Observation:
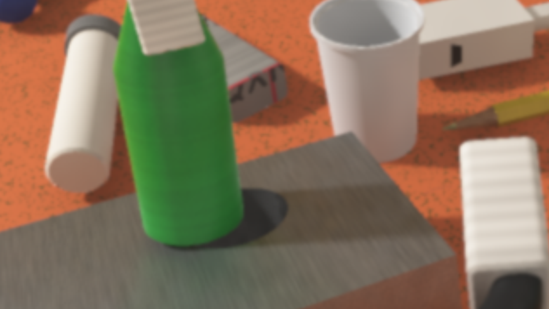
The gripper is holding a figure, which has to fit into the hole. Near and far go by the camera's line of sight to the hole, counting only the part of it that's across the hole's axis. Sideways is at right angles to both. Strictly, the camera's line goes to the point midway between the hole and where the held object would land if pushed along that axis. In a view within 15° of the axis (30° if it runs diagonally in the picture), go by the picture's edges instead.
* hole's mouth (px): (233, 216)
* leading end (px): (194, 218)
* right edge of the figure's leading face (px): (241, 210)
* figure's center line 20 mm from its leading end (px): (184, 156)
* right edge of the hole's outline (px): (287, 202)
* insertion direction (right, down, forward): [0.09, 0.87, 0.49]
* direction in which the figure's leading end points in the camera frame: [0.00, 0.88, 0.48]
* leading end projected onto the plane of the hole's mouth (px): (195, 223)
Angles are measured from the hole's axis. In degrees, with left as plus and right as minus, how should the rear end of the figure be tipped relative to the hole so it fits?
+5°
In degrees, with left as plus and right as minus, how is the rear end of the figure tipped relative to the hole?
-5°
